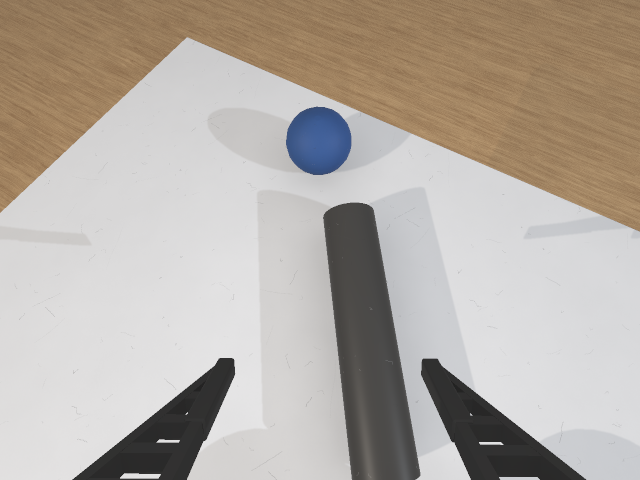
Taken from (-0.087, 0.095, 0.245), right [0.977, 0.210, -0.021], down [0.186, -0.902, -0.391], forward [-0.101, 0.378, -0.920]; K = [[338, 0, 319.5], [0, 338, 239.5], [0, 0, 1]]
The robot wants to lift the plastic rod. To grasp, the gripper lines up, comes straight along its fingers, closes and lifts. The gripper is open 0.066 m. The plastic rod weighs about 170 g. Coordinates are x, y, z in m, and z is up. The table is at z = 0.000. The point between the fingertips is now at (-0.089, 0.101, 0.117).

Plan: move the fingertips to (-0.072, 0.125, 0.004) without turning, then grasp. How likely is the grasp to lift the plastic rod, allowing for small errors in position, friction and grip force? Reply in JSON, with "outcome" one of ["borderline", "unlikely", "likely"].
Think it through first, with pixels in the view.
Open fingertips: (310, 342) and (407, 342)
Their height above the table: 0.004 m
Way in: clear.
The fingers overlap it by 0.043 m from their tips.
Width at the pads: 0.038 m
Once gripped, the pads press on it about 5° from head-on.
Weight: about 170 g
Center of mass: (364, 326)
The pads can hold that.
Answer: {"outcome": "likely"}
